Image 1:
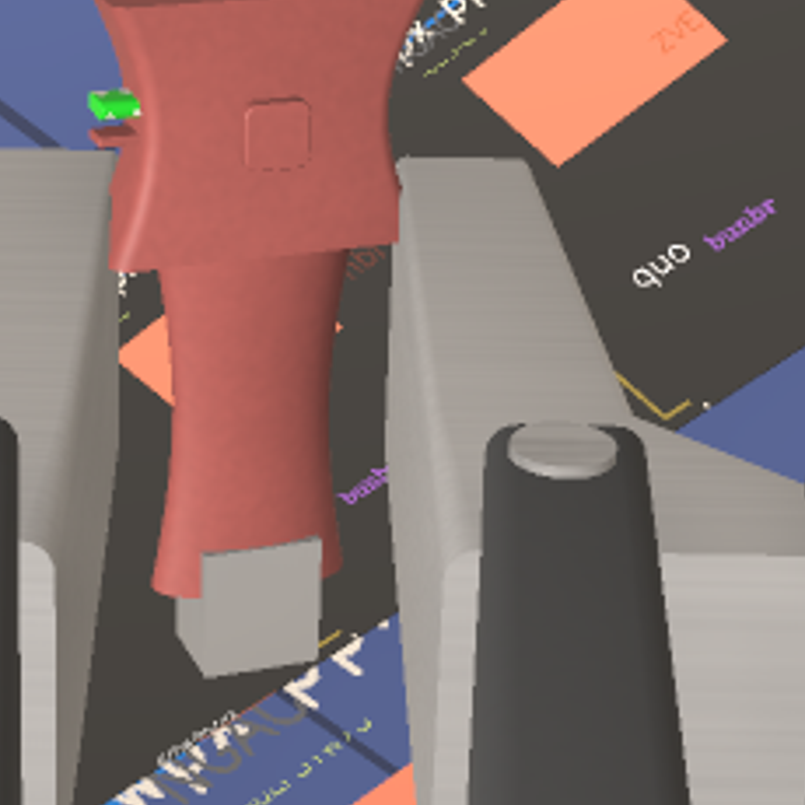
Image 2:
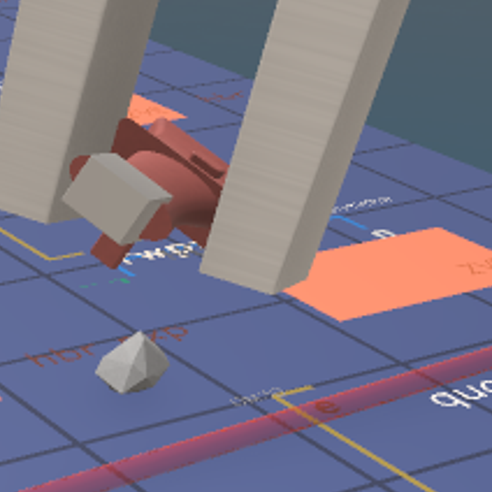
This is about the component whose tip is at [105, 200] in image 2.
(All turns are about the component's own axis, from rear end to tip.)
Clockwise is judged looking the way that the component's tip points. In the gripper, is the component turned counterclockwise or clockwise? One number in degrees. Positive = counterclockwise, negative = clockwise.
20

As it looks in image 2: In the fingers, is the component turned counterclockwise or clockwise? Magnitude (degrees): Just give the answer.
20° clockwise

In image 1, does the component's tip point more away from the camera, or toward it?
Away

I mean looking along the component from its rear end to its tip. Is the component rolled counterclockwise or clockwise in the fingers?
Counterclockwise

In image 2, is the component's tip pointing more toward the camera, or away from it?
Toward
